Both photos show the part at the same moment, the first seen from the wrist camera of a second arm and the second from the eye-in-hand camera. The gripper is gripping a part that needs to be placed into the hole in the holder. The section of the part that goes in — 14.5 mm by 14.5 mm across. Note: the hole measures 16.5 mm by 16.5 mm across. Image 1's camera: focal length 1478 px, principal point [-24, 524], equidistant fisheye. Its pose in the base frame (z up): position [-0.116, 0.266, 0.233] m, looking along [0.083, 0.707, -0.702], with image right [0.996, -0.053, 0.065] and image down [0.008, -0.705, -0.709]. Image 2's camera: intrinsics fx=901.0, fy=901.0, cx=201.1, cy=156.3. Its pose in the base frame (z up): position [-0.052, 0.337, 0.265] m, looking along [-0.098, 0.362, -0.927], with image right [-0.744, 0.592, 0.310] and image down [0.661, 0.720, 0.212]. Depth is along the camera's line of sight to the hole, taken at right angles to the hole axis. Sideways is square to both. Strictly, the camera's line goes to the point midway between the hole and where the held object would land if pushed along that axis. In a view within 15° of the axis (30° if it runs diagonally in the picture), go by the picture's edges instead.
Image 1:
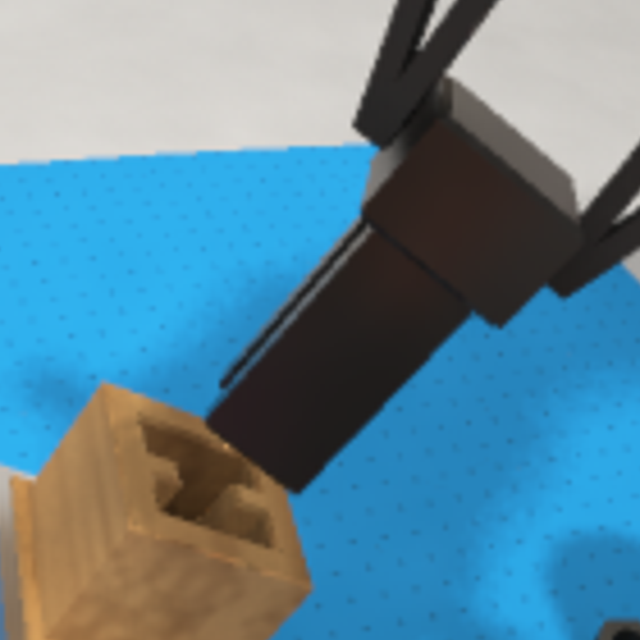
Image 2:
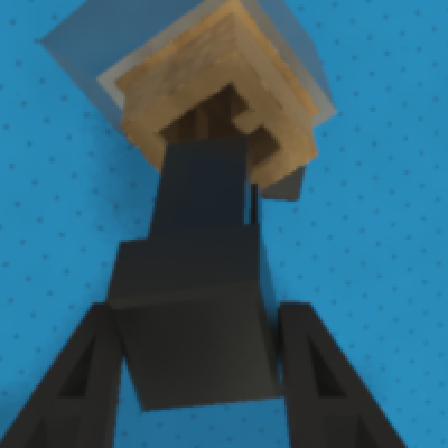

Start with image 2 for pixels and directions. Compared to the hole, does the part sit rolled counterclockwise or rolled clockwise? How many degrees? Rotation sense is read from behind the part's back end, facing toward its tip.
Clockwise, 25 deg

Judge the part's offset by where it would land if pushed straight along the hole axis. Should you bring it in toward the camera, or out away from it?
In toward the camera

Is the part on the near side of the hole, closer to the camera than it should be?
No

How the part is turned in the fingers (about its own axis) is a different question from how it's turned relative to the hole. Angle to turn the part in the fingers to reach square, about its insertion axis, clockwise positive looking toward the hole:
+12°

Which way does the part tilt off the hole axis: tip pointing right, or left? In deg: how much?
Right, 4 deg

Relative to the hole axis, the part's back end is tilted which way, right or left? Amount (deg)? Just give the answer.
Left, 4 deg

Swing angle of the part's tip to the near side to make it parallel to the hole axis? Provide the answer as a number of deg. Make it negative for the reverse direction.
-3

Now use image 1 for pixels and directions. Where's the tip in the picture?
[255, 436]

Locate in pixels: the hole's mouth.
[208, 481]

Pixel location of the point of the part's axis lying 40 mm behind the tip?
[469, 200]

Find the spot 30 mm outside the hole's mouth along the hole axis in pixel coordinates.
[346, 306]

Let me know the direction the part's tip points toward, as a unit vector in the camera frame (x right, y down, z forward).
[-0.51, 0.63, 0.58]

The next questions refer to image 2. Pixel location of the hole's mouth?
[219, 142]

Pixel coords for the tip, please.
[215, 171]

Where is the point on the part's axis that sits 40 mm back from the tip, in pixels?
[200, 315]

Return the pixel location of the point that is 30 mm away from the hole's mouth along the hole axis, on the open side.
[223, 225]

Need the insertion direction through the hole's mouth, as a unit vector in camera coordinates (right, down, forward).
[0.00, -0.45, 0.89]

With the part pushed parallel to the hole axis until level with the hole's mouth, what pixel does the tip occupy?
[214, 150]

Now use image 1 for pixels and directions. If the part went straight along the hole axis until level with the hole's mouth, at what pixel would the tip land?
[219, 481]
